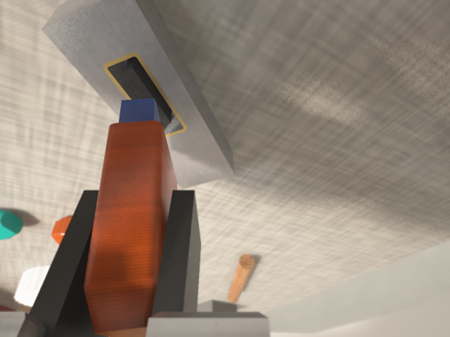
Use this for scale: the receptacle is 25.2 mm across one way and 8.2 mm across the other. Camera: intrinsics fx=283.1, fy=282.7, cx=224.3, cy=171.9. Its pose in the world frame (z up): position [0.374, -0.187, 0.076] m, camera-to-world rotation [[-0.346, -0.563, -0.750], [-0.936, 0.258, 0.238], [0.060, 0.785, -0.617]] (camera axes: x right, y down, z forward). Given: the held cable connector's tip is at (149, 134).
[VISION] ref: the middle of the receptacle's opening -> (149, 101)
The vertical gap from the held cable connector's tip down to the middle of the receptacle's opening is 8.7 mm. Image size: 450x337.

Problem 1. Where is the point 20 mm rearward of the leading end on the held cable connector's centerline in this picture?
(146, 201)

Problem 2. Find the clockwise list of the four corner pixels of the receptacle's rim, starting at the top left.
(106, 67), (135, 55), (184, 128), (160, 136)

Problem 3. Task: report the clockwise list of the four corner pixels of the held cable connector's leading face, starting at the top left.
(121, 99), (154, 97), (170, 160), (145, 162)

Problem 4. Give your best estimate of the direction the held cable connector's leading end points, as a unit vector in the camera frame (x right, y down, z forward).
[-0.11, -0.83, 0.54]

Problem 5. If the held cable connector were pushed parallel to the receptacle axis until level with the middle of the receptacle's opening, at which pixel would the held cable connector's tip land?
(152, 112)

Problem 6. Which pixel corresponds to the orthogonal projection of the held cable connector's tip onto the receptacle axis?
(146, 123)

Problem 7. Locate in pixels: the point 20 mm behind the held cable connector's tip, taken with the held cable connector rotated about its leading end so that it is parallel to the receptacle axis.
(139, 197)

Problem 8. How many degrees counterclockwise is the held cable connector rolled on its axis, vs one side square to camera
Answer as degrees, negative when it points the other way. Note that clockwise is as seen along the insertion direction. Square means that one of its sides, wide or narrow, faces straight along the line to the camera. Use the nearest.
14

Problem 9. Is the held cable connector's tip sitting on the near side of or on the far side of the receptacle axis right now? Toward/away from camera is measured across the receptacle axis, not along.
far side

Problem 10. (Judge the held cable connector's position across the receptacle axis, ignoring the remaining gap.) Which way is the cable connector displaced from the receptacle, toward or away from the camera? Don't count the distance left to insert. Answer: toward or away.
away

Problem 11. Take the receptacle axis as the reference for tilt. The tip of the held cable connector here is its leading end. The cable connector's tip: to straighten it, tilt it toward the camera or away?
Away, by 4°.

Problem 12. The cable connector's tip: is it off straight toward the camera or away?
Toward, by 4°.

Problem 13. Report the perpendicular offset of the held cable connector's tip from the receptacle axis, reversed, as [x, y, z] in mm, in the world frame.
[3.6, -1.3, 0.0]

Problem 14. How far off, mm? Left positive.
-1.2 mm

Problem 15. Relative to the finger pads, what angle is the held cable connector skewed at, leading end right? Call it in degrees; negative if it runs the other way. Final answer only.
-6

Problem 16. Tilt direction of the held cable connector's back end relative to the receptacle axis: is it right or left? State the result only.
right

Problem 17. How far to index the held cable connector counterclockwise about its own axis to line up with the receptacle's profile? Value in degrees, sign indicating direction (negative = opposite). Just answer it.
20

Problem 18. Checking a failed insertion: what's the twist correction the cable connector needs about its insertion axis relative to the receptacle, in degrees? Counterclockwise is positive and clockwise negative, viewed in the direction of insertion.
20°

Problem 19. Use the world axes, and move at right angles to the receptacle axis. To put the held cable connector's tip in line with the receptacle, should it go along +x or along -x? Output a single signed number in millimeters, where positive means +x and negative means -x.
3.6

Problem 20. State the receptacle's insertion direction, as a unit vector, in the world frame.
[0.00, 0.00, -1.00]

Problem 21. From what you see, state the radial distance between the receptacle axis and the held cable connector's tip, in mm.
3.8 mm
